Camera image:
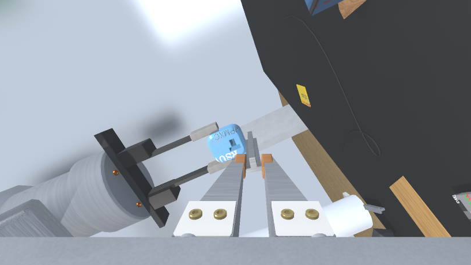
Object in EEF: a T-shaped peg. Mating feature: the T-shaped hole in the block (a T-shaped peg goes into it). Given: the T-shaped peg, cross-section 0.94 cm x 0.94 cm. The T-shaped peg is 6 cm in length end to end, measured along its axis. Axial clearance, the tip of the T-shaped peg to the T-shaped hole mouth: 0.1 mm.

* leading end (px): (250, 136)
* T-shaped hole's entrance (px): (233, 144)
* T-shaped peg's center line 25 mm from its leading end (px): (251, 145)
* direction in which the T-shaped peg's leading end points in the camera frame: [-0.04, -0.37, 0.93]
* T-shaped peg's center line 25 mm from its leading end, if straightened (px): (251, 145)
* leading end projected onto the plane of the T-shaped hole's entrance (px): (250, 136)
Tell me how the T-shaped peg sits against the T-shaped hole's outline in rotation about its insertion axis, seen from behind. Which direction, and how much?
Clockwise, 11 degrees
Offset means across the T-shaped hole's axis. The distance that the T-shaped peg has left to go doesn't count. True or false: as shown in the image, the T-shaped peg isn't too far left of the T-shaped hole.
True
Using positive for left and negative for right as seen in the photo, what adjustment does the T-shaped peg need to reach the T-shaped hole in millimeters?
+14.4 mm
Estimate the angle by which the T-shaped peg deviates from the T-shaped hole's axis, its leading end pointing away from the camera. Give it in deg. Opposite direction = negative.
0
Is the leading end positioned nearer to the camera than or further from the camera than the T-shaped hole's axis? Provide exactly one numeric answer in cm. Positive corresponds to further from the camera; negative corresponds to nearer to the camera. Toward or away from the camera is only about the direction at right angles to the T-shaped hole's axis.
-0.79
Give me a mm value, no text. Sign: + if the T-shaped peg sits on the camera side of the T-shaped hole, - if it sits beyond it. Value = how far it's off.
7.9
